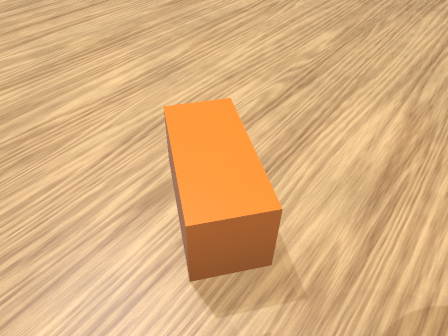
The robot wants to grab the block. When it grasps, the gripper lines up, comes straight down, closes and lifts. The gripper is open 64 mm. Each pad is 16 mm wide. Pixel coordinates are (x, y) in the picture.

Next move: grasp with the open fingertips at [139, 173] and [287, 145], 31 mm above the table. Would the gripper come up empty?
No.
